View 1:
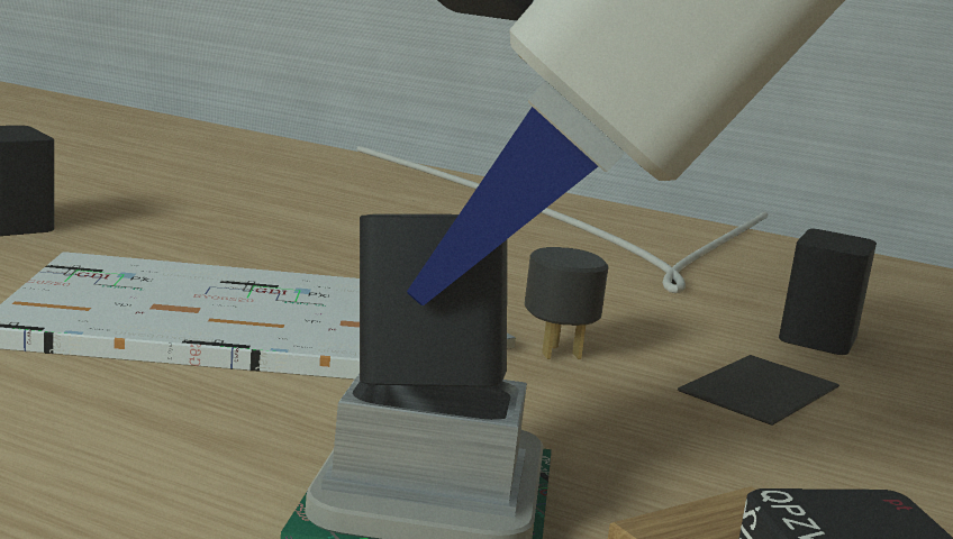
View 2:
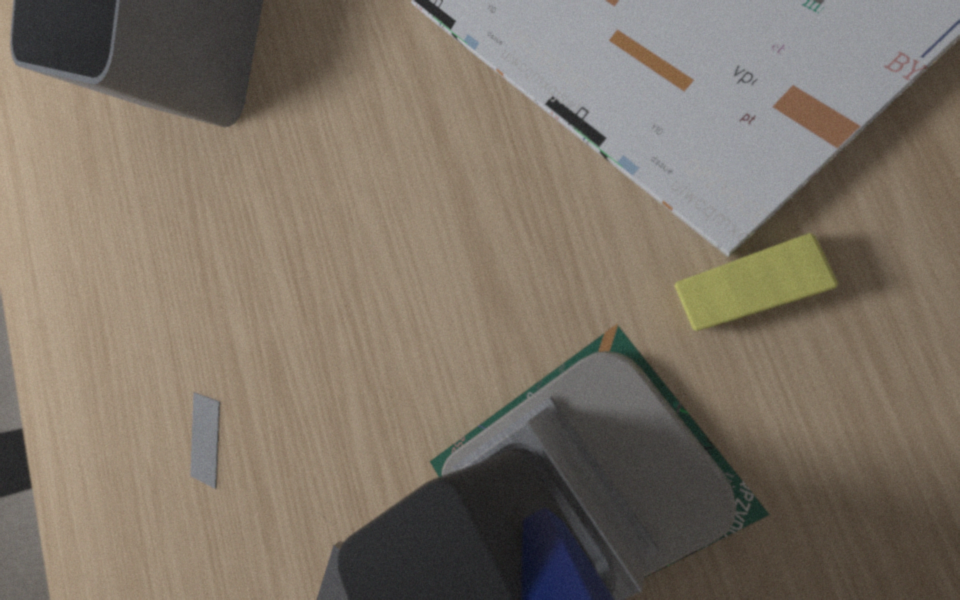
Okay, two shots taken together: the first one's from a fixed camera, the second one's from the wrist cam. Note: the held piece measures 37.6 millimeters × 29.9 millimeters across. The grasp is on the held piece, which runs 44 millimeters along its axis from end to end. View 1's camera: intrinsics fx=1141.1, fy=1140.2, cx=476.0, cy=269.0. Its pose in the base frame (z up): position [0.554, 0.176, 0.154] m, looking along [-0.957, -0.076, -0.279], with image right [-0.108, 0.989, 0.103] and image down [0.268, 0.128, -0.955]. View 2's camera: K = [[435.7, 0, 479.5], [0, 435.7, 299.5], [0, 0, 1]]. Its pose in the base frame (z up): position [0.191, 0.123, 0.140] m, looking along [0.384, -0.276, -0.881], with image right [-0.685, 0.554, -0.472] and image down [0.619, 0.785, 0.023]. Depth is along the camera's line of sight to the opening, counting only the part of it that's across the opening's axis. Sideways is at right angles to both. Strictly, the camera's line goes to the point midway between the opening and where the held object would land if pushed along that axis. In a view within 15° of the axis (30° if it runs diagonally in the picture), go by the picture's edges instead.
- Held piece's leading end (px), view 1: [435, 377]
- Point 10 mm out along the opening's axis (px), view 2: [509, 556]

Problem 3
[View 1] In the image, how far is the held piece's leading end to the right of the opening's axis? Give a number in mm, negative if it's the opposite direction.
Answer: -1.1

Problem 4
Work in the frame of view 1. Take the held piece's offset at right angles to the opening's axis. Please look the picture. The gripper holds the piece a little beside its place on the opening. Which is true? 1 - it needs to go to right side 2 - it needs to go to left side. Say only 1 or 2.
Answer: 1

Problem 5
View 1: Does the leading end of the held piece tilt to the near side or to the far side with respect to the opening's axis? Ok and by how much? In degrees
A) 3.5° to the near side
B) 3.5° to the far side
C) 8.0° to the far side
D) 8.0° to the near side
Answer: D

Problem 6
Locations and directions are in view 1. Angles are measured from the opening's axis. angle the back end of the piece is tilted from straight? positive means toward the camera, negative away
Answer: -8.0°
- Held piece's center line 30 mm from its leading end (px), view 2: [467, 585]
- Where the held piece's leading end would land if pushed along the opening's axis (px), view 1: [433, 390]
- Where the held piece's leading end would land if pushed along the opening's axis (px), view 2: [520, 532]
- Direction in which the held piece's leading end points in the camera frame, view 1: [0.00, 1.00, 0.07]

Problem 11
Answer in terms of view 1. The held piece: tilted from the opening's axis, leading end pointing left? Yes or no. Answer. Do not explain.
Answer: No

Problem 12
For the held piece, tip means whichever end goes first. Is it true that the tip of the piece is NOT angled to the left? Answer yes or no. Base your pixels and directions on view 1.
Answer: yes
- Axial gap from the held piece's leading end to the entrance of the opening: 3.8 mm
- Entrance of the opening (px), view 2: [522, 537]
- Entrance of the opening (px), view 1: [437, 391]

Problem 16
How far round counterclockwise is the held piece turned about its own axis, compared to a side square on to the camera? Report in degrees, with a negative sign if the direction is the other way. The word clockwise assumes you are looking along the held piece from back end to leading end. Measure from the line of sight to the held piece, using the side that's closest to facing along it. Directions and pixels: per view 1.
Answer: -7.3
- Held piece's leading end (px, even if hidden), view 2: [515, 539]
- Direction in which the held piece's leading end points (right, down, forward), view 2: [0.38, 0.20, 0.90]
